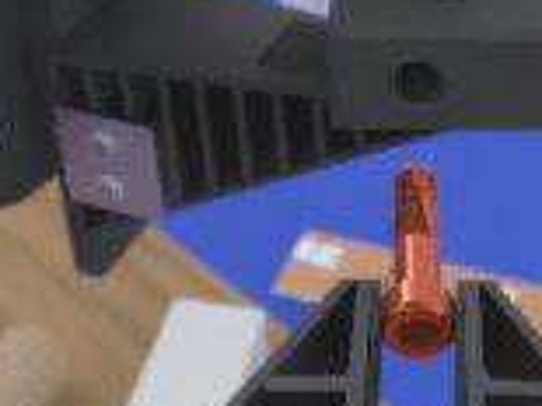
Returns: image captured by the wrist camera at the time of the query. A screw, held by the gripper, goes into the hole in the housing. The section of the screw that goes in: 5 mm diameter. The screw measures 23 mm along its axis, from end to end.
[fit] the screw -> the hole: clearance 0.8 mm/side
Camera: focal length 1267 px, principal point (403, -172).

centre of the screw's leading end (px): (414, 179)
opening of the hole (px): (417, 85)
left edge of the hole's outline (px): (390, 84)
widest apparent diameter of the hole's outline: 53 px
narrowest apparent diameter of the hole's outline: 43 px
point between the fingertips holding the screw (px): (418, 319)
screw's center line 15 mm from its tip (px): (416, 276)
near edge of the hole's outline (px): (417, 63)
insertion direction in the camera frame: [0.03, -0.42, 0.91]
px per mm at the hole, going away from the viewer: 6.7
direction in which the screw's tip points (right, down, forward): [-0.01, -0.41, 0.91]
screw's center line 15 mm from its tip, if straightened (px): (411, 277)
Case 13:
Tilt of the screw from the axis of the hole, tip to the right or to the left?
left
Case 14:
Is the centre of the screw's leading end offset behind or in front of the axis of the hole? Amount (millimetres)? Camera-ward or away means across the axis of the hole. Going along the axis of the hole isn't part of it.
behind, 2.4 mm
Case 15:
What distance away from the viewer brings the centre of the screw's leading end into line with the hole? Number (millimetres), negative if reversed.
-2.4
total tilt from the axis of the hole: 2 deg
